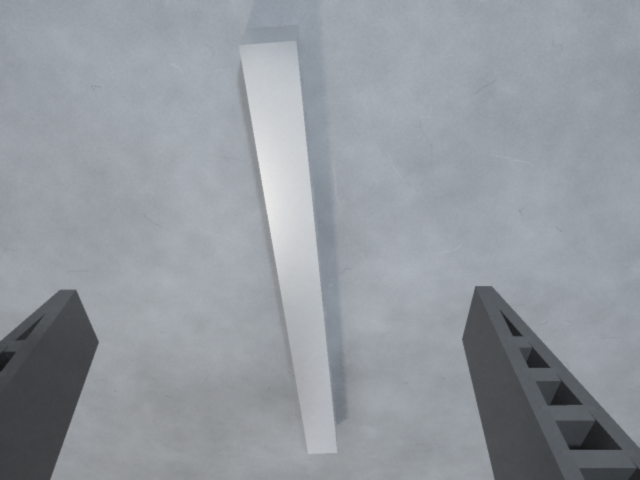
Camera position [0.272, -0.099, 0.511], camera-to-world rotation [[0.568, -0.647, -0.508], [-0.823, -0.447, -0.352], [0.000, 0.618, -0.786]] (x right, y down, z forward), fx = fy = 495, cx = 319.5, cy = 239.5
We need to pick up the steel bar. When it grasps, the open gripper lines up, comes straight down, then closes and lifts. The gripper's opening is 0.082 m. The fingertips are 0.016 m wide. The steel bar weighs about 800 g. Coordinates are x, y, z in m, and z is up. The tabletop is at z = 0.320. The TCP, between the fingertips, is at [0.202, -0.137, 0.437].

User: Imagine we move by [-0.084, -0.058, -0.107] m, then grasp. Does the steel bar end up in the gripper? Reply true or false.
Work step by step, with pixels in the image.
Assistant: Open fingertips: [222, 300] and [382, 298]
Their height above the table: 0.010 m
Way in: clear.
The fingers overlap it by 0.010 m from their tips.
Width at the pads: 0.020 m
Once gripped, the pads press on it head-on.
Weight: about 800 g
Center of mass: [304, 301], 0.002 m horizontally from the middle of where it's gripped
The pads can hold that.
Answer: true

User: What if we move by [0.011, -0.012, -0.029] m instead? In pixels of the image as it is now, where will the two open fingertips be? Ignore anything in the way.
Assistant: [187, 228] and [504, 225]

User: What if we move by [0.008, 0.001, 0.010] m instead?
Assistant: [79, 328] and [509, 324]

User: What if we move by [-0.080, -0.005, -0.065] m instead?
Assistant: [93, 313] and [296, 312]

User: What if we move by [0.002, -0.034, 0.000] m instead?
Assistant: [233, 368] and [579, 366]

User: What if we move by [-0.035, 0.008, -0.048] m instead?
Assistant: [83, 257] and [336, 255]

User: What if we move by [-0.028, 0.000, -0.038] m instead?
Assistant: [103, 277] and [371, 274]
